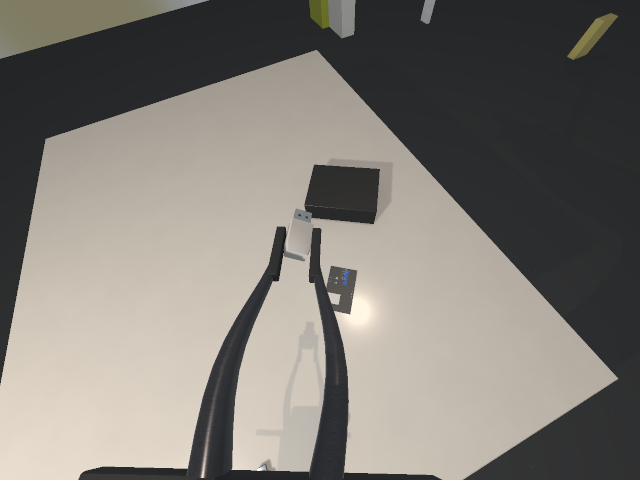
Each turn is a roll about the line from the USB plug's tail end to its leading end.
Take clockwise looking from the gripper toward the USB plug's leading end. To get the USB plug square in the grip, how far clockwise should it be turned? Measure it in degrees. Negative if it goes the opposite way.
-18.3
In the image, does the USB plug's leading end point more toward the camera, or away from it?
away
